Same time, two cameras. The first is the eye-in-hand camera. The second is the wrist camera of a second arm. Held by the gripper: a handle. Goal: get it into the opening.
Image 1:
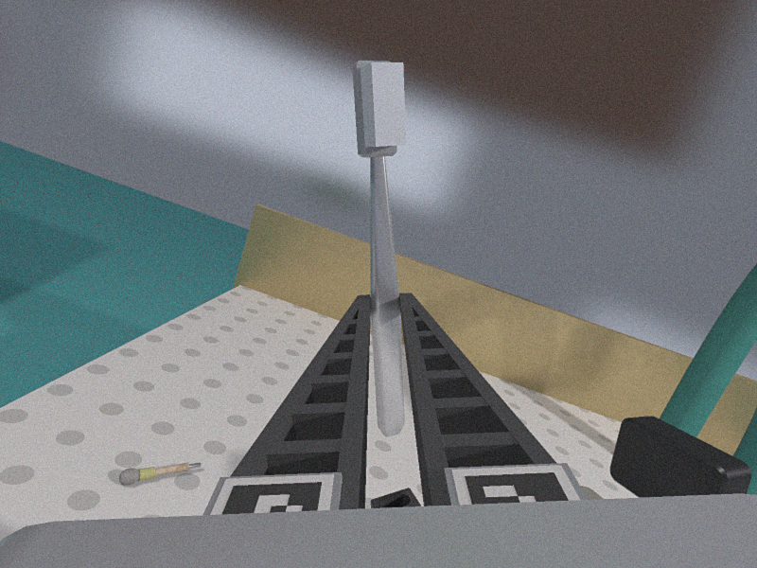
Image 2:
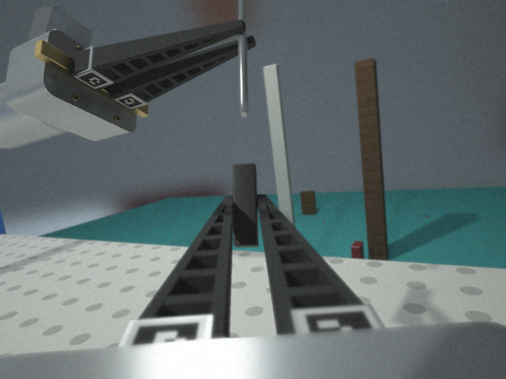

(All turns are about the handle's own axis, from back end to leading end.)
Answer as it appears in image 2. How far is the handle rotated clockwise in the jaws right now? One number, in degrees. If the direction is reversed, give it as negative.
+21

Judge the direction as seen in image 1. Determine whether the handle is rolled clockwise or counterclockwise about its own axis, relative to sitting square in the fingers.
counterclockwise
